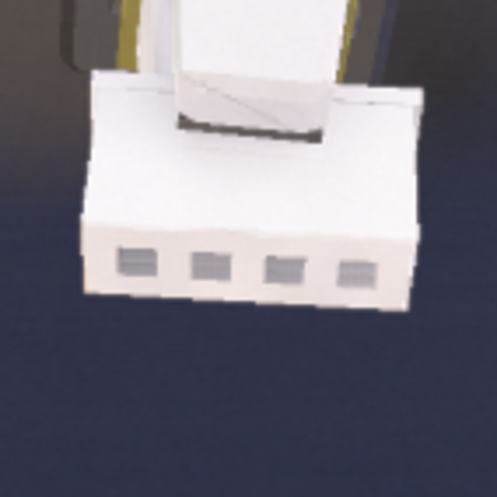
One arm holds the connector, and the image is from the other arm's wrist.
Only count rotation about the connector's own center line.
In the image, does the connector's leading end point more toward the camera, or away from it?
Toward
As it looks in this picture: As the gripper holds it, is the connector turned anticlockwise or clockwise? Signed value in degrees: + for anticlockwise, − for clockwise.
+3.6
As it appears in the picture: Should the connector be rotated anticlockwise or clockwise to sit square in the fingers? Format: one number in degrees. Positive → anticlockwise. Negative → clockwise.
-3.6
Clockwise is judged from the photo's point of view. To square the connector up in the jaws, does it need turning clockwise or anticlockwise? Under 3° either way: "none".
Clockwise
